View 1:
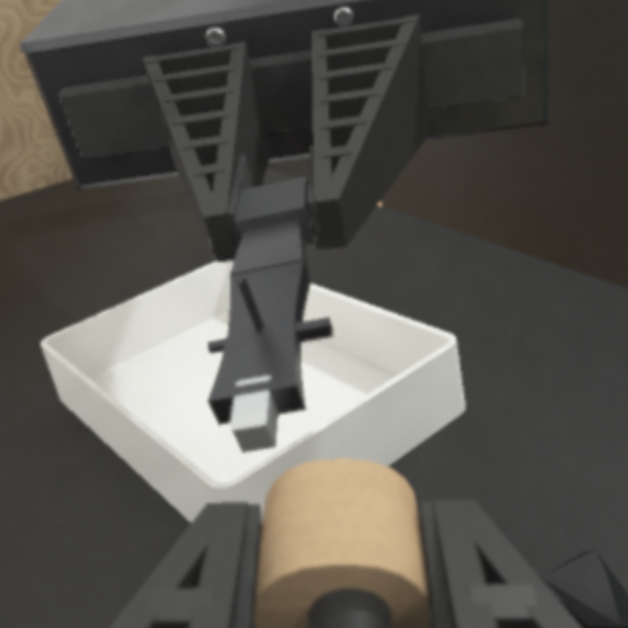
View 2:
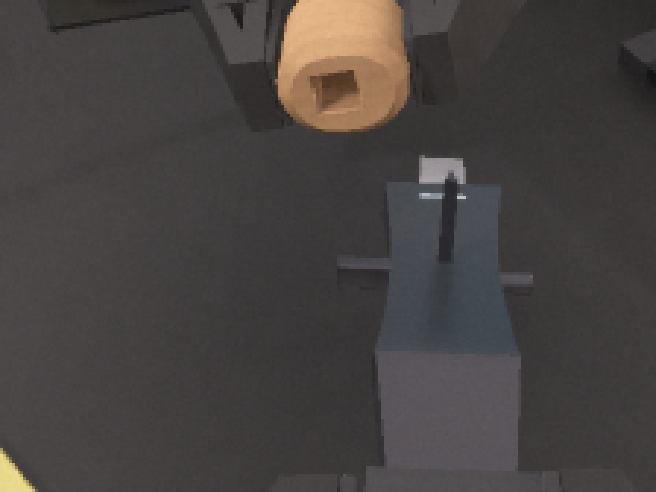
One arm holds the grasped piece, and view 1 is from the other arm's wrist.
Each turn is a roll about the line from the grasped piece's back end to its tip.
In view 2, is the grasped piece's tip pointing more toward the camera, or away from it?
away
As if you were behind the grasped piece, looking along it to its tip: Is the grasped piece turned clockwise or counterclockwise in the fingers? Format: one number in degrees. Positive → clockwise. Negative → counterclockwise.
+5.2
